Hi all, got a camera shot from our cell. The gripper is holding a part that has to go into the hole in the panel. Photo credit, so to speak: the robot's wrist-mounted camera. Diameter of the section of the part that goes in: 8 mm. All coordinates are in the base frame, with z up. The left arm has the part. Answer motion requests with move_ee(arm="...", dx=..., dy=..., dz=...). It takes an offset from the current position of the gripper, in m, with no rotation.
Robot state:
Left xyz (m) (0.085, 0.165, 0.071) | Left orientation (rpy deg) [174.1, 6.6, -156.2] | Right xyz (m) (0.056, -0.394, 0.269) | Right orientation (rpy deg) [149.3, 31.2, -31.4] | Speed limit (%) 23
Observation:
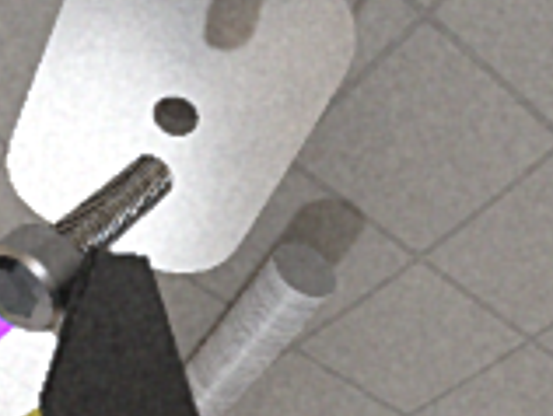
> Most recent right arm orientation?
[149.3, 31.2, -31.4]
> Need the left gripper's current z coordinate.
0.071 m
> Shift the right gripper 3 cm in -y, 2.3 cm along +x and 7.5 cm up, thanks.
move_ee(arm="right", dx=0.023, dy=-0.030, dz=0.075)
